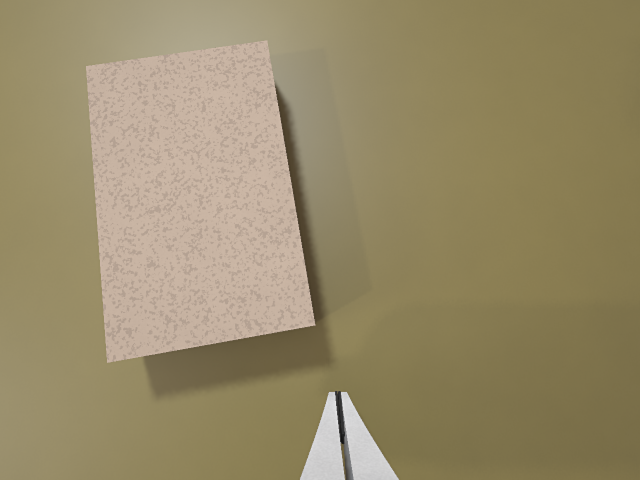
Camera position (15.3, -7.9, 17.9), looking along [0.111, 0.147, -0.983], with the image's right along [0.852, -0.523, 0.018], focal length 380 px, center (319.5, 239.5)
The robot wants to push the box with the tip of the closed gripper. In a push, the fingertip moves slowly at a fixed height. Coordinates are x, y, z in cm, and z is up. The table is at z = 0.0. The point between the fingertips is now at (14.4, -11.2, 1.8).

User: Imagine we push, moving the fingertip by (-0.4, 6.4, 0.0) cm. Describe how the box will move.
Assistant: It slides along with almost no turn.

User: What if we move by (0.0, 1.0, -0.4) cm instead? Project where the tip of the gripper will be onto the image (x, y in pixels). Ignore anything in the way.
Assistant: (324, 372)

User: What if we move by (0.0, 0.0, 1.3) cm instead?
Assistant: (340, 404)
